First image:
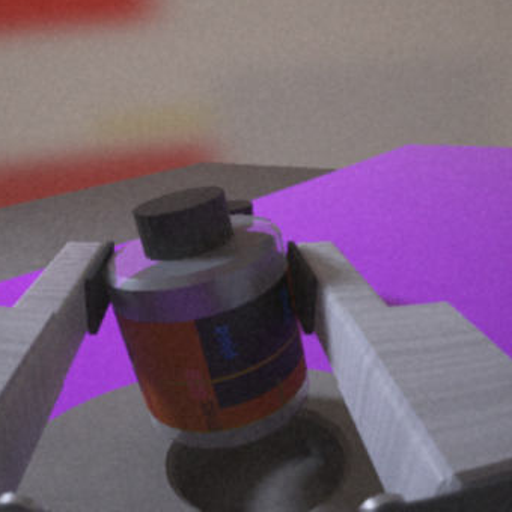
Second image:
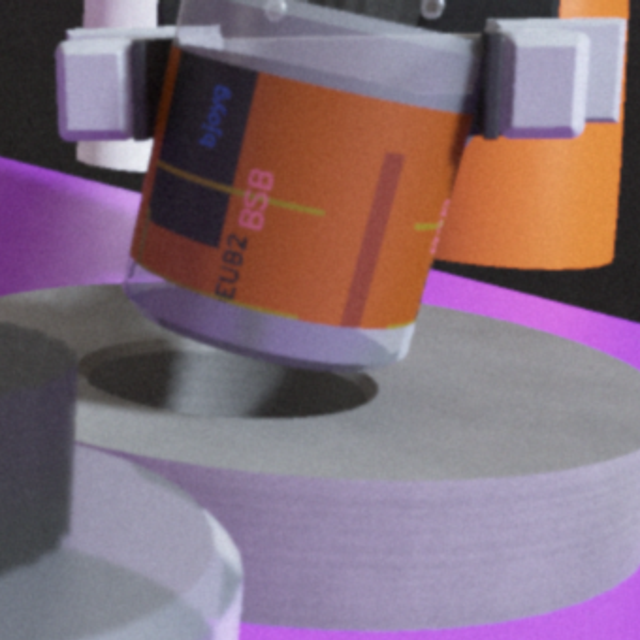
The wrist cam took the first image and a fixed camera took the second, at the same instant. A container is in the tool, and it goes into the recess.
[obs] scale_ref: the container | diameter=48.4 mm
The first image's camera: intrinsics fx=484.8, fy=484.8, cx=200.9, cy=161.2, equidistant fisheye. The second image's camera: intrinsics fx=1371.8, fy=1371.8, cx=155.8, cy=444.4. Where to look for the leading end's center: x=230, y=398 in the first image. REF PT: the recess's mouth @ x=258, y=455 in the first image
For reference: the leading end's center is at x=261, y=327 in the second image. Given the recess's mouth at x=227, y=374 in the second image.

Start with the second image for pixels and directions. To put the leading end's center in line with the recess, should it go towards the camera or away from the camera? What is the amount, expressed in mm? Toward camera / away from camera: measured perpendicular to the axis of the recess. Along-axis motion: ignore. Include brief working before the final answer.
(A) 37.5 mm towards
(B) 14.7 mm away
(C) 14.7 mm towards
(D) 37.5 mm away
The second image: leading end at x=261, y=327, recess at x=227, y=374
The first image: leading end at x=230, y=398, recess at x=258, y=455
Let g be the gap along the axis, d the offset away from the second image's camera, and s the offset to the right in the second image
s ≈ 5.3 mm
In the second image it looks 8.3 mm out along the axis: 0.97 g + 0.25 d = 8.3
In the first image it looks 18.2 mm out along the axis: 0.73 g - 0.67 d - 0.13 s = 18.2
Solving: g = 12.4 mm, d = -14.7 mm
Answer: B
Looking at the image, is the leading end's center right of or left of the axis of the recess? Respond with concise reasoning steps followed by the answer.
Leading end at x=261, y=327, recess at x=227, y=374
Gap along the axis ≈ 12.5 mm
Pushed straight in, it lands at x=255, y=398
Its miss has a component of 30.3 px right
Scale that way ≈ 5.72 px/mm
Offset = 30.3 / 5.72 = 5.3 mm
Answer: Right
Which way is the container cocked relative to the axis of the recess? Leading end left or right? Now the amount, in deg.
9° left
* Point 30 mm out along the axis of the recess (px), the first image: x=255, y=373
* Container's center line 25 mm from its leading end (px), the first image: x=211, y=330
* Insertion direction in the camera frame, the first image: [0.08, 0.99, 0.14]
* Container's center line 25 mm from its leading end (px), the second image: x=297, y=179
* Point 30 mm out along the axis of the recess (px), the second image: x=240, y=207
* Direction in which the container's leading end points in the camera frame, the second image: [-0.21, 0.92, 0.32]
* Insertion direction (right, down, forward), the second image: [-0.06, 0.95, 0.31]
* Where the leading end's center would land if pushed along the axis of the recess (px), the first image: x=232, y=429
